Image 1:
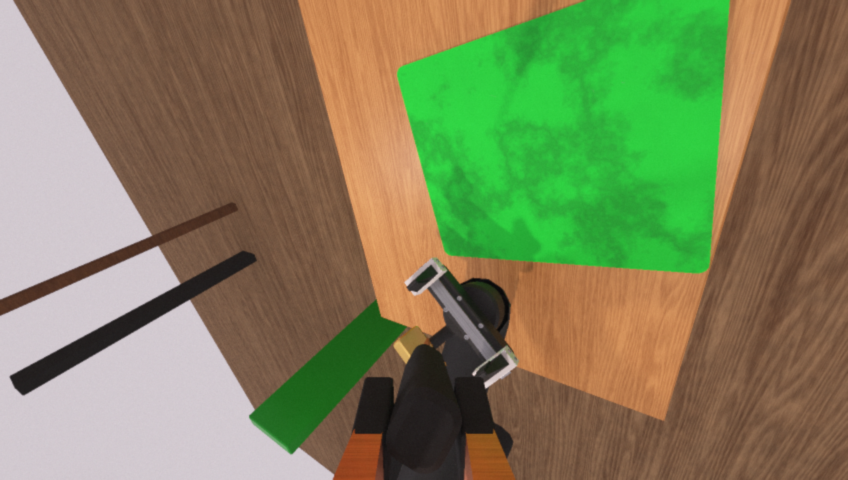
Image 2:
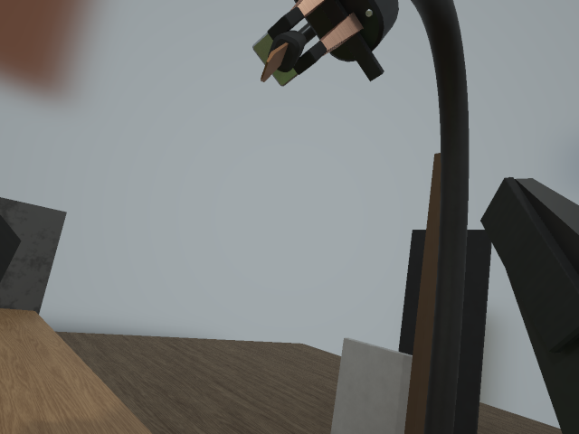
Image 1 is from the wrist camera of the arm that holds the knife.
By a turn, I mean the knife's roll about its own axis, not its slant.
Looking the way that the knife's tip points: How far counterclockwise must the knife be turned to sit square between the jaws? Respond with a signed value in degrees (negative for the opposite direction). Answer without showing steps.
30
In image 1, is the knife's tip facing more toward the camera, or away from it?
away
